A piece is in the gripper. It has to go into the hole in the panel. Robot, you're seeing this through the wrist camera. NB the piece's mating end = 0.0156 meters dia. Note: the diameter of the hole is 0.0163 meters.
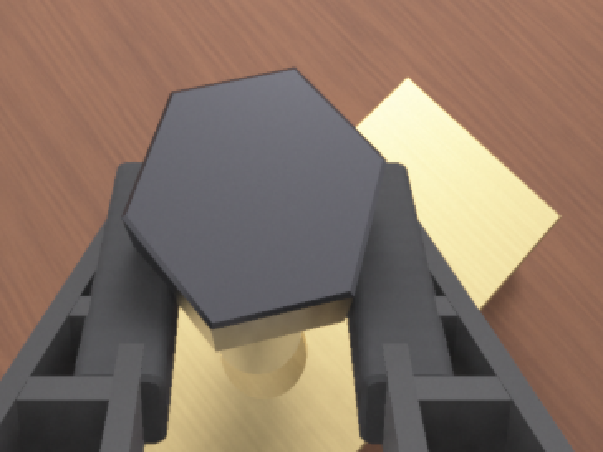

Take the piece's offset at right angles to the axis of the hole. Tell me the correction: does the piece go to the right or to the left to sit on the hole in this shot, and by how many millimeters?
To the right, 1.3 millimeters
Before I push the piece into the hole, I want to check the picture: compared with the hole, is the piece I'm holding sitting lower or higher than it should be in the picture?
higher
